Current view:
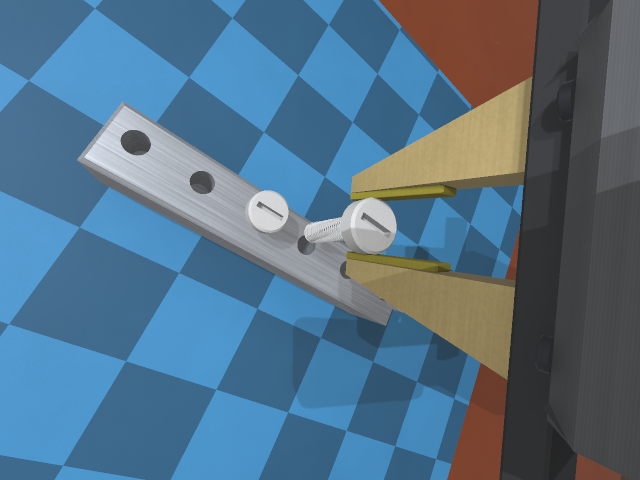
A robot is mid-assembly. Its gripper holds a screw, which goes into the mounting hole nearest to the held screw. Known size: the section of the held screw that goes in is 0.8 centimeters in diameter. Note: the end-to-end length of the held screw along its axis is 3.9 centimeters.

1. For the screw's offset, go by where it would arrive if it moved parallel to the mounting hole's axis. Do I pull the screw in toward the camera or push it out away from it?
Push it out away from the camera, 3.3 mm.
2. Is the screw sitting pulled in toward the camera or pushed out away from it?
Pulled in toward the camera, 3.3 mm.
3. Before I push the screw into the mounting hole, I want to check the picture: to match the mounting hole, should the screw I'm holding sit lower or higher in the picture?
lower
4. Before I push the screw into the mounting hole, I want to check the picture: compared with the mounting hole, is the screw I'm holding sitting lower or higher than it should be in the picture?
higher
